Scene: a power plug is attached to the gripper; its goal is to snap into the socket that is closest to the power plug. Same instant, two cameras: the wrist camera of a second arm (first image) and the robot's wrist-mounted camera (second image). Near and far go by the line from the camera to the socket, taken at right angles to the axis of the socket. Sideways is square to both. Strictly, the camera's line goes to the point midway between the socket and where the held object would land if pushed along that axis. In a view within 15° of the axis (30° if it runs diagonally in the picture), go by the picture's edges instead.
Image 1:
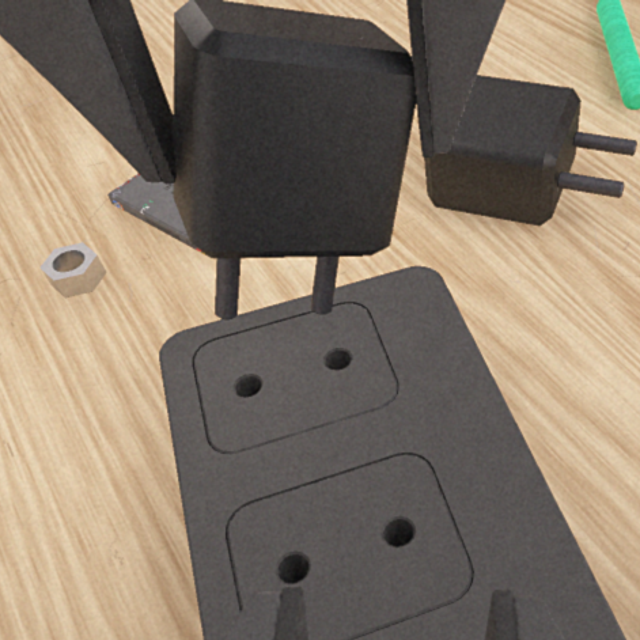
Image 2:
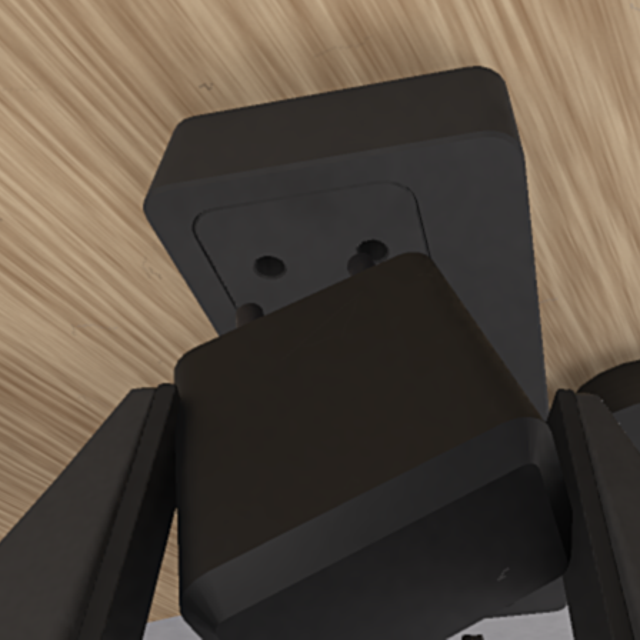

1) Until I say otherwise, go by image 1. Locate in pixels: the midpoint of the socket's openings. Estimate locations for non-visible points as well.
(293,372)
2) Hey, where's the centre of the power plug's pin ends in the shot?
(274,312)
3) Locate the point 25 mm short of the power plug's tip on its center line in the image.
(285,194)
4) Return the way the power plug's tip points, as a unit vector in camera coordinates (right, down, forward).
[-0.21, 0.79, 0.57]
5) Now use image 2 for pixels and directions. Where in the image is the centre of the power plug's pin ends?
(304,287)
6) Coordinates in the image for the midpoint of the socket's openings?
(320,260)
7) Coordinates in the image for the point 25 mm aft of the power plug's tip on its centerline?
(340,390)
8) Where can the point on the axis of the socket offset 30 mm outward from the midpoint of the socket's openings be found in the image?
(304,407)
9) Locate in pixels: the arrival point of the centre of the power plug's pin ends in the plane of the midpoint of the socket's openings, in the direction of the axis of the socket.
(311,236)
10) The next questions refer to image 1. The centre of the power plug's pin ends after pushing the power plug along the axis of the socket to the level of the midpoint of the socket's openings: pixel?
(287,351)
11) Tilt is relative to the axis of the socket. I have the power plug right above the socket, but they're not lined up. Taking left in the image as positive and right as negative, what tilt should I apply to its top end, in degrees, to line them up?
20°
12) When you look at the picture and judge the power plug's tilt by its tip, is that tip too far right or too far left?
The tip is too far left.
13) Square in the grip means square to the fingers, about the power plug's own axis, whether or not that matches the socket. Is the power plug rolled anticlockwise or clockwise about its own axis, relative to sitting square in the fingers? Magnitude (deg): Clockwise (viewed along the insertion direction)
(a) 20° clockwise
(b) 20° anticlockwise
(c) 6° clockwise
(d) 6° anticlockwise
b
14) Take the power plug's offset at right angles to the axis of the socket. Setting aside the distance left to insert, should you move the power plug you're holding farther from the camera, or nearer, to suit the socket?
Nearer
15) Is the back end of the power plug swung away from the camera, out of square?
Yes
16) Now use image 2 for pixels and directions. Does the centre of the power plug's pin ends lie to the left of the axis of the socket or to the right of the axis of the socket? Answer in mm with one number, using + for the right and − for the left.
-2.0
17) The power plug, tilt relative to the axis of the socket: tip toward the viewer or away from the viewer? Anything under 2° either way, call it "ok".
Away
